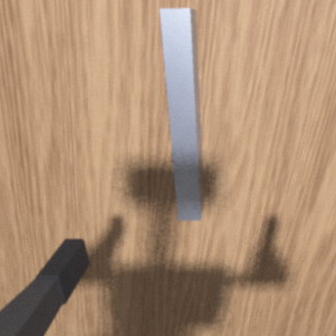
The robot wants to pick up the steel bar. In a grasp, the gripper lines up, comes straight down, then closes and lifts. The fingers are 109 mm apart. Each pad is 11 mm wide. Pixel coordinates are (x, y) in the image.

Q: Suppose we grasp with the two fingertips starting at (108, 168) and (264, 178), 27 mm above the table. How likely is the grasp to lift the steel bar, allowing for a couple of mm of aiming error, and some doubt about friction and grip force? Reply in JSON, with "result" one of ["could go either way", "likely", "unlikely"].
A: {"result": "could go either way"}
